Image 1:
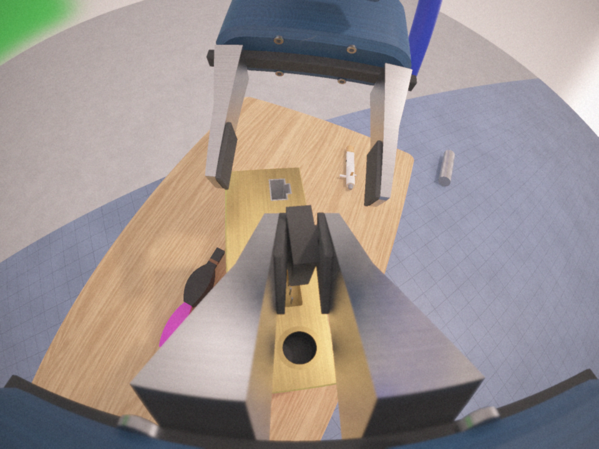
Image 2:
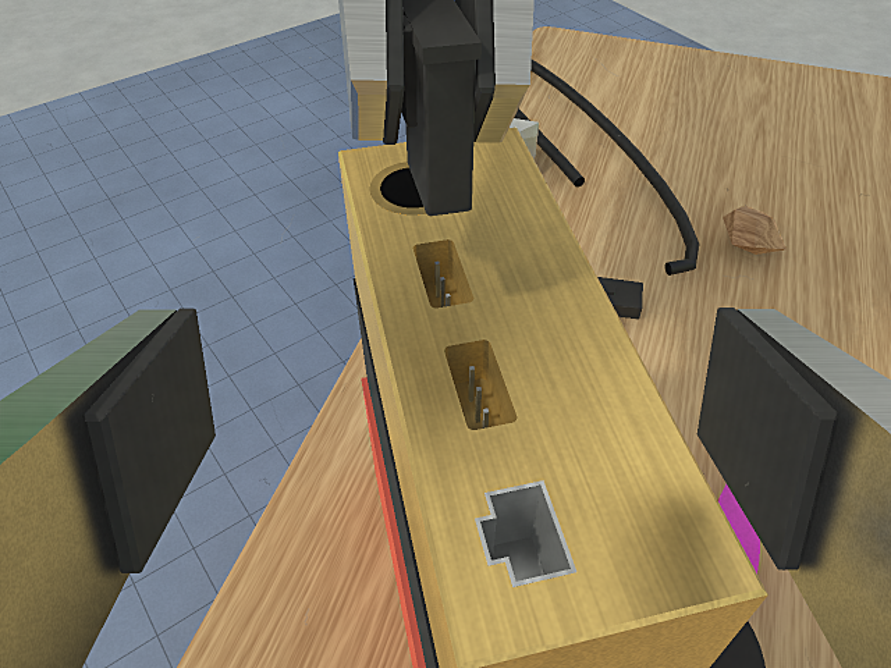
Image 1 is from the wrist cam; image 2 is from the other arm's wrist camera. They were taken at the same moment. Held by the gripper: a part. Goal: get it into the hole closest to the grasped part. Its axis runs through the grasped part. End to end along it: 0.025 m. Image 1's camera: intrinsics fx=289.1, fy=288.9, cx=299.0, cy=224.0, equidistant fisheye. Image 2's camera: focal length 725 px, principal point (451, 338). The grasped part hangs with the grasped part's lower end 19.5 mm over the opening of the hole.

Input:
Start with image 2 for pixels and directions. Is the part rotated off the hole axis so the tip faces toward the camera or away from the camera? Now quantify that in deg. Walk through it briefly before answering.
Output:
If it were straight, the part would be seen about 54° from end-on
It's seen about 57° from end-on
Its back end leans 57 - 54 = 3° away from the camera, so its tip points toward the camera
Final answer: toward, 3°
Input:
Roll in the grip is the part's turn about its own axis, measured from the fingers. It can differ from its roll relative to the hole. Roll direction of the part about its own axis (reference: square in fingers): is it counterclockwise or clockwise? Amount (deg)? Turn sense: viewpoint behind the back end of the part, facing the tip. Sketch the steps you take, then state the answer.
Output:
Across its tip, its midline runs from (416, 188) to (459, 183)
Square in the fingers, that would run from (416, 186) to (460, 184)
So it's rolled about 8° counterclockwise
Final answer: counterclockwise, 8°
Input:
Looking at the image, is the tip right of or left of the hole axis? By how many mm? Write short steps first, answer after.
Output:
Tip at (438, 185), hole at (442, 272)
Gap along the axis ≈ 19.5 mm
Pushed straight in, it lands at (439, 279)
Its miss has a component of 2.6 px left
Scale that way ≈ 5.83 px/mm
Offset = 2.6 / 5.83 = 0.4 mm
Final answer: left, 0.4 mm
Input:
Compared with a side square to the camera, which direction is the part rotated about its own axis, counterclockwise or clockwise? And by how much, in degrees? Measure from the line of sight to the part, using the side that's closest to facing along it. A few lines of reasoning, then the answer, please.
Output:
Across its tip, its midline runs from (416, 188) to (459, 183)
Square to the camera, that would run from (416, 185) to (460, 185)
So it's rolled about 12° counterclockwise
Final answer: counterclockwise, 12°
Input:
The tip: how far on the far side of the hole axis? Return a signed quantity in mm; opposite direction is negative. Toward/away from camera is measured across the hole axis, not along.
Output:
-1.9
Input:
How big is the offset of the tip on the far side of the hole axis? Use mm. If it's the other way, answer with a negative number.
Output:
-1.9
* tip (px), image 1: (296, 264)
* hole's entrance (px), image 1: (291, 287)
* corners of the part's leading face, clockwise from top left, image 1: (284, 244), (302, 242), (309, 284), (289, 286)
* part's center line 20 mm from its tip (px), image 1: (301, 240)
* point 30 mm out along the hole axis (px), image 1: (297, 256)
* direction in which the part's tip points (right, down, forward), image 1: [-0.08, 0.46, 0.88]
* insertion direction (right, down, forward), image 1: [-0.09, 0.52, 0.85]
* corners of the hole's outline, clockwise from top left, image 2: (411, 245), (452, 238), (475, 301), (431, 309)
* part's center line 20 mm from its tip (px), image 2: (437, 54)
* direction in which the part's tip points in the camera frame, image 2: [-0.01, 0.71, 0.70]
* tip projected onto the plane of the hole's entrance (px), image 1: (292, 282)
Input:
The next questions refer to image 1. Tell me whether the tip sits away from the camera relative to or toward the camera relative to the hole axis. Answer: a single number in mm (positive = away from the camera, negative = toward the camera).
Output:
1.9
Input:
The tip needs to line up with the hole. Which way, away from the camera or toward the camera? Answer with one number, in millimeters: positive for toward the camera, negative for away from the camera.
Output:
1.9
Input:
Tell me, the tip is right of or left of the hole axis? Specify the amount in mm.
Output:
right, 0.2 mm
